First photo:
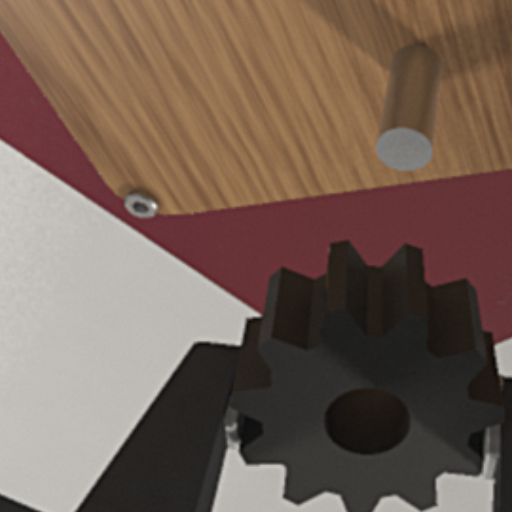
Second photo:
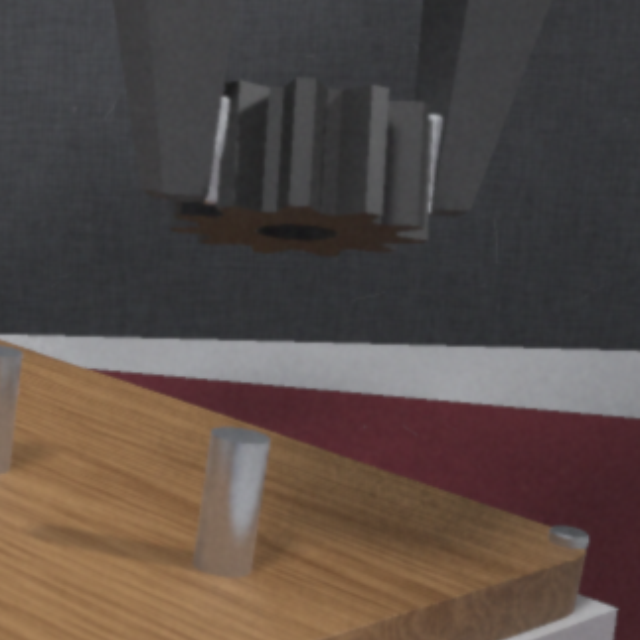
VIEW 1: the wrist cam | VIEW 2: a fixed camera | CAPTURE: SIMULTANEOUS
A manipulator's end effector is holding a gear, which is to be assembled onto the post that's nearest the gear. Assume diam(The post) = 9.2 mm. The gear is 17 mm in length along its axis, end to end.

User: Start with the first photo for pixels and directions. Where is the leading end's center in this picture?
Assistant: (368, 346)
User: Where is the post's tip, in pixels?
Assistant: (404, 149)
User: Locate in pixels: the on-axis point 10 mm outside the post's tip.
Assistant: (397, 193)
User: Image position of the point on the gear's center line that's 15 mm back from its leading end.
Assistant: (367, 411)
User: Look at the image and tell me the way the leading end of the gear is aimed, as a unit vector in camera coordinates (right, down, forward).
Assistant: [-0.01, -0.57, 0.82]
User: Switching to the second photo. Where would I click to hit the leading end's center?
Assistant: (297, 232)
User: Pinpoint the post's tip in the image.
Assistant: (240, 435)
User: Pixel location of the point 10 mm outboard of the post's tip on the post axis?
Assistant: (249, 372)
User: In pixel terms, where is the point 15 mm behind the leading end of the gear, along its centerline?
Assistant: (303, 129)
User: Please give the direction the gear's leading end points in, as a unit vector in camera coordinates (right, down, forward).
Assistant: [-0.07, 0.99, -0.10]
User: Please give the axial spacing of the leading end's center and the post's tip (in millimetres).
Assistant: 33.1 mm
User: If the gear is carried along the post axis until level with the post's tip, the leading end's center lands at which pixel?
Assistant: (264, 453)
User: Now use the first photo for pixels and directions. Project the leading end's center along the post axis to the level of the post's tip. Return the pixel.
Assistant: (392, 189)
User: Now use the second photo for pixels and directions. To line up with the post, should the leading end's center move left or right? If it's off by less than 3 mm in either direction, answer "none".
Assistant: Left
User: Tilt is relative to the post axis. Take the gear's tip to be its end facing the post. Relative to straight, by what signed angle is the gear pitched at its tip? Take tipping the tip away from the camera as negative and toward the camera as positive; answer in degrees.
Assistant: +18.5°
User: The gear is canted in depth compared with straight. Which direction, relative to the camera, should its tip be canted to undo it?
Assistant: Away from the camera
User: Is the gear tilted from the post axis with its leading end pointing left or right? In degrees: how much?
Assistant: Right, 4.8°
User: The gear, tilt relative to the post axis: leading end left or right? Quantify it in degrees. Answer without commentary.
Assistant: Right, 4.8°
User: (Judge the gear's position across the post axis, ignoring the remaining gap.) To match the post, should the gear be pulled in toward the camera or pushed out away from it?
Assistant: Pushed out
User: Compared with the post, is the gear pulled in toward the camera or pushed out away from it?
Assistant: Pulled in
